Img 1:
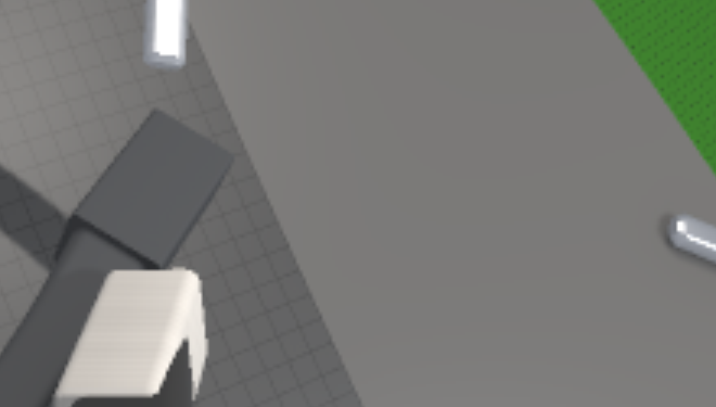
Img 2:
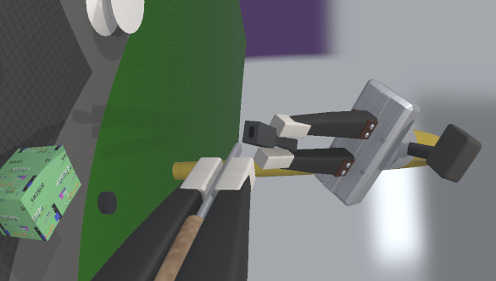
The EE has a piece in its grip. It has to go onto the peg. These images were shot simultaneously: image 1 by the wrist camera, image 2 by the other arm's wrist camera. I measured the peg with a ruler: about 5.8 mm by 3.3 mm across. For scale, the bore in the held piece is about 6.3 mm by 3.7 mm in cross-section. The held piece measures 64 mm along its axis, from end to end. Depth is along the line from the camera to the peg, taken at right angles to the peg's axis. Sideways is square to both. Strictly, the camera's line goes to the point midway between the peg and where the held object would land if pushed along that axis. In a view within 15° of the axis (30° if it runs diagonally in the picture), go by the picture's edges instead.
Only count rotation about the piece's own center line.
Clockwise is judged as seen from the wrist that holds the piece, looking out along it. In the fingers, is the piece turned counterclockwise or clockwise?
clockwise
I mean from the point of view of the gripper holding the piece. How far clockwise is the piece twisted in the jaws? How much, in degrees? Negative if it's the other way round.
29
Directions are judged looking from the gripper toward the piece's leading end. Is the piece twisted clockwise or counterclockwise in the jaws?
clockwise
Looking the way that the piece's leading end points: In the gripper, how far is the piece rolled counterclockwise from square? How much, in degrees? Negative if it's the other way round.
-29
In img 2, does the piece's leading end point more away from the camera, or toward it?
toward
